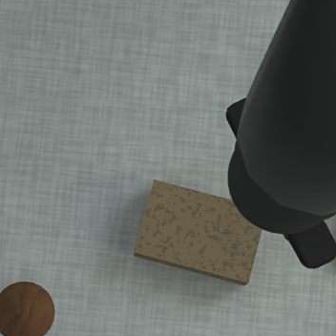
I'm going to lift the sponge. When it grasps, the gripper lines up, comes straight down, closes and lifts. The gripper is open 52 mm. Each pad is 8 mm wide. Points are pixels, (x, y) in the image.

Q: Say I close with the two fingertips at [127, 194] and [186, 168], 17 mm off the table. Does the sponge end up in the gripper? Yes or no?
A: No
